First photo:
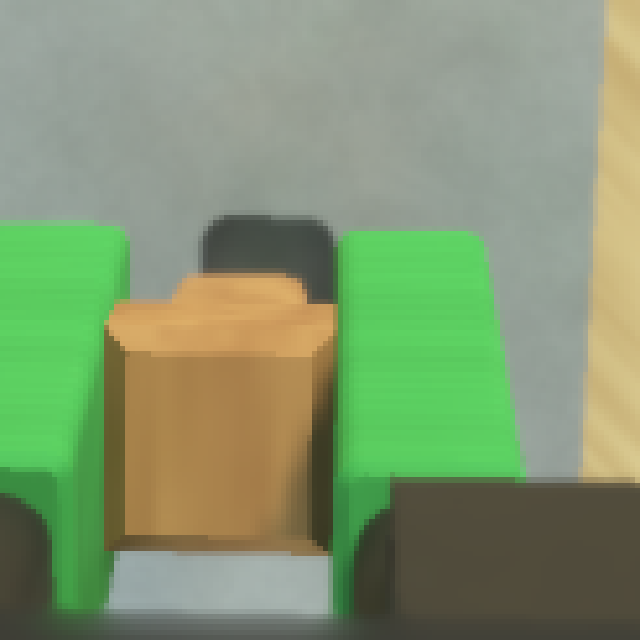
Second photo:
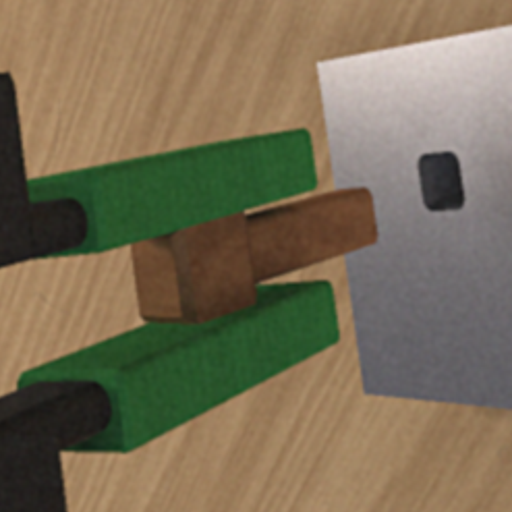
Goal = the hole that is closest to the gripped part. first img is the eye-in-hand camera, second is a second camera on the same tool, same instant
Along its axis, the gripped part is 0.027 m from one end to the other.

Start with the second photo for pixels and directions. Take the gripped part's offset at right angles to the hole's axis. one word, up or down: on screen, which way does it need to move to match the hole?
up
